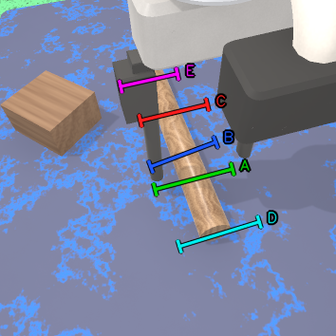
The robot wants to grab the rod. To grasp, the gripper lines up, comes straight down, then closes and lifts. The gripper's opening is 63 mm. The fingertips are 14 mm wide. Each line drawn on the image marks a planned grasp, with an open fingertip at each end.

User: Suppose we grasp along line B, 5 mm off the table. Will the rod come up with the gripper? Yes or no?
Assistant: Yes
